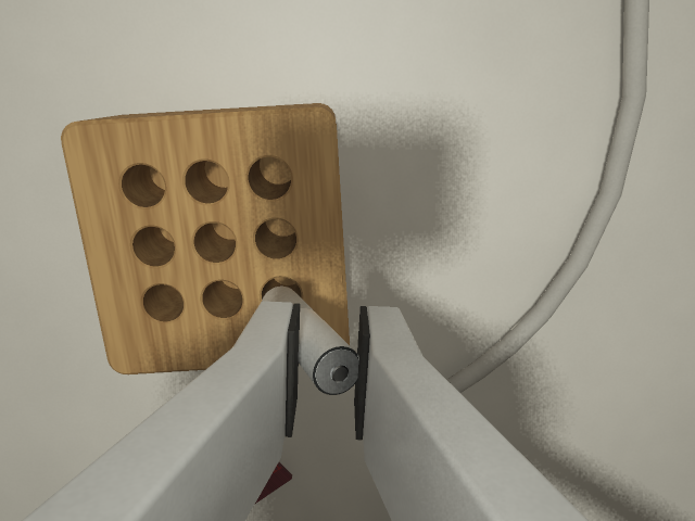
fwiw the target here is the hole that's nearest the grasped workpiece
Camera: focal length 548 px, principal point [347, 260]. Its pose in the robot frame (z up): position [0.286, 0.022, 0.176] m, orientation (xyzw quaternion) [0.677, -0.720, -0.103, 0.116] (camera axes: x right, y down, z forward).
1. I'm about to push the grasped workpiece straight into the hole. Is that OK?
Not yet. Swing the grasped workpiece's tail end 19° to the left and 8° away from the viewer, pivoting on its tip. Then slide it straight in.

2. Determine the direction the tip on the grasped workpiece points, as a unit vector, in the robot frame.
[-0.03, 0.35, -0.93]

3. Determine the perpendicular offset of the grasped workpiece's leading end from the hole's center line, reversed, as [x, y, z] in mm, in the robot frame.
[0.2, 0.0, 0.0]

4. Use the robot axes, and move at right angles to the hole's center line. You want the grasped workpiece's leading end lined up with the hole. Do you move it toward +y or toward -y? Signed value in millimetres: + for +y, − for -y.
0.0

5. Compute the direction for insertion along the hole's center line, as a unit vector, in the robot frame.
[0.00, 0.00, -1.00]

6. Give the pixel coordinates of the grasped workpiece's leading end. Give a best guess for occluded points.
[279, 304]

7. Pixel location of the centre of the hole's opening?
[281, 296]

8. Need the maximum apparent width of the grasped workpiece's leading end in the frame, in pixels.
37

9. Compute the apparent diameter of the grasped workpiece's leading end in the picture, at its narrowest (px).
34

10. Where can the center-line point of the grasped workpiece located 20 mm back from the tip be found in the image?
[301, 329]

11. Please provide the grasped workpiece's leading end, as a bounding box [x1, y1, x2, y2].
[261, 286, 297, 321]

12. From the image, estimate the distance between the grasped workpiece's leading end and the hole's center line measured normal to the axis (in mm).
0.2
